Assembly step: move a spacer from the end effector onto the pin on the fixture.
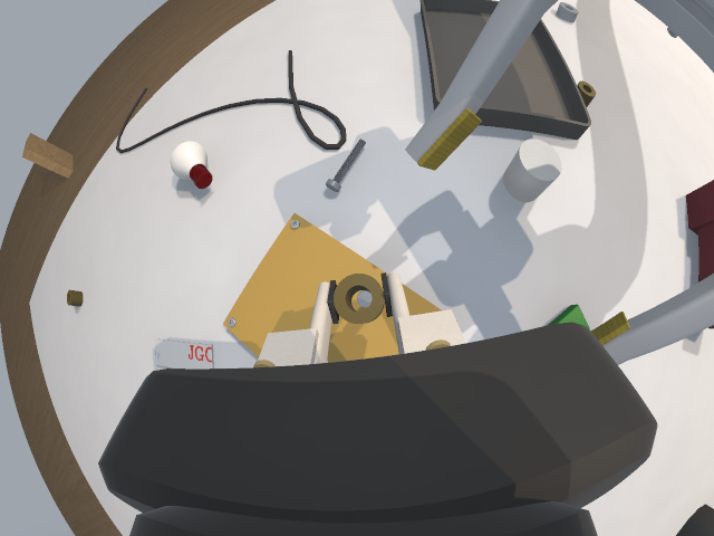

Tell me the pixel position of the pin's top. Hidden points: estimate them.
(365, 298)
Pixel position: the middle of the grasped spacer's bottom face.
(362, 301)
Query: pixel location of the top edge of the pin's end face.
(365, 291)
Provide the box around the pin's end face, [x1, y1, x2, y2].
[357, 291, 372, 306]
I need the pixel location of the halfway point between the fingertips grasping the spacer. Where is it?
(360, 287)
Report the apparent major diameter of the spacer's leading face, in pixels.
43 px
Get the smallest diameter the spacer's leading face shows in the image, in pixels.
43 px
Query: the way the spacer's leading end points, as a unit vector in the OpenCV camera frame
[0.10, 0.15, 0.98]
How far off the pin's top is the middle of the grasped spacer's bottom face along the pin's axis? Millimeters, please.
Can't tell exactly from nearly end-on: probably 3 to 16 mm. A look from the side would help.
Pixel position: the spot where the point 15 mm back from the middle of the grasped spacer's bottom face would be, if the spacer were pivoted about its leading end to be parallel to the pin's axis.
(356, 299)
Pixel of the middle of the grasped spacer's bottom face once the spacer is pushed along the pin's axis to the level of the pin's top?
(366, 302)
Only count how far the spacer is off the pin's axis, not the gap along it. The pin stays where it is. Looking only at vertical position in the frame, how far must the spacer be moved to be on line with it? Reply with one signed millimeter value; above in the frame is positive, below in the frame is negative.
+1.7 mm
